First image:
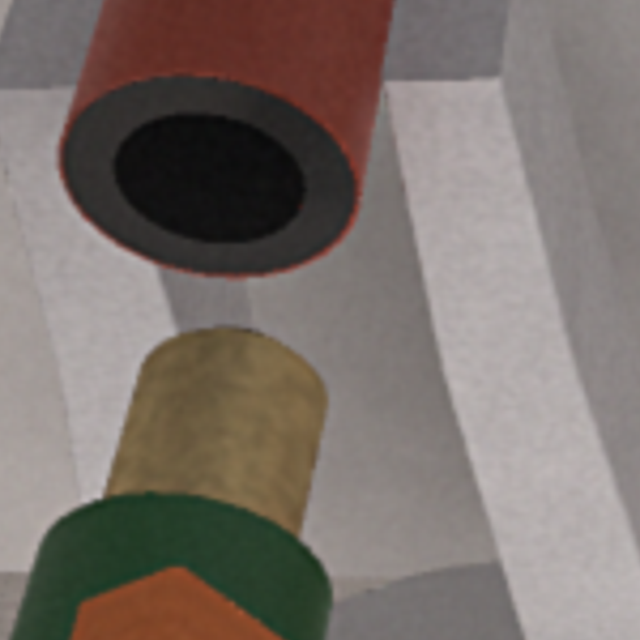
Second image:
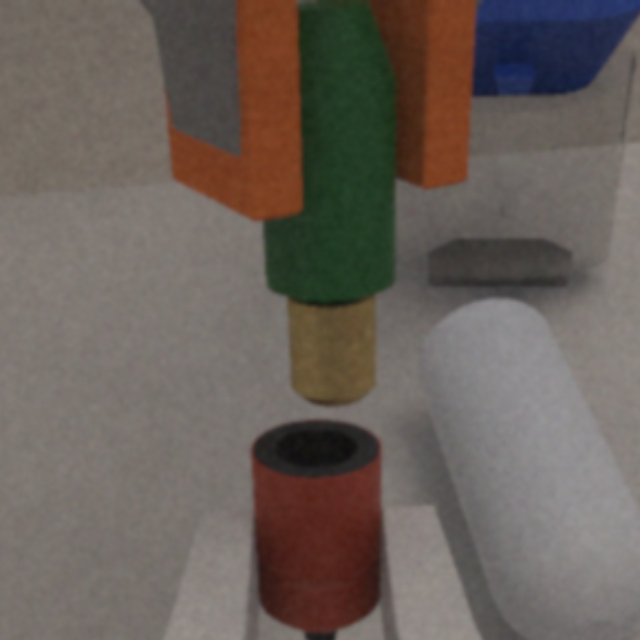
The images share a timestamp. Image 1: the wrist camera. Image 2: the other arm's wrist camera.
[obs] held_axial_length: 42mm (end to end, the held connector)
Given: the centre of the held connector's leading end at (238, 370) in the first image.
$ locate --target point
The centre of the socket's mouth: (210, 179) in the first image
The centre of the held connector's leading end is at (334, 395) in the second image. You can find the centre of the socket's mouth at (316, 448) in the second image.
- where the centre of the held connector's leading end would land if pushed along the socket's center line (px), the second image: (335, 466)
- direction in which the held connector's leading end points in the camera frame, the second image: [0.04, 0.86, 0.50]
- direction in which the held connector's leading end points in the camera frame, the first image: [0.03, -0.67, 0.75]
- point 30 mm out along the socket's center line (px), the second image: (311, 212)
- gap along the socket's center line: 9.6 mm
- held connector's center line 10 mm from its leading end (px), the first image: (201, 519)
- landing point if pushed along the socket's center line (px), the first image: (267, 239)
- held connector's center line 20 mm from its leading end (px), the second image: (329, 227)
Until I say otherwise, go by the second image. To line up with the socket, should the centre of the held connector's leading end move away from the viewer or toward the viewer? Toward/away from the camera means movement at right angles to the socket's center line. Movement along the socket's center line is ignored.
away
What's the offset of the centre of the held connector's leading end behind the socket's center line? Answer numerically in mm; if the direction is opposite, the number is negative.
-5.0
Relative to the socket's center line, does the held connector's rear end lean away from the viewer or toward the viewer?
away
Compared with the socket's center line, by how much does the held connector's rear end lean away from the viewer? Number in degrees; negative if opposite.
2.1
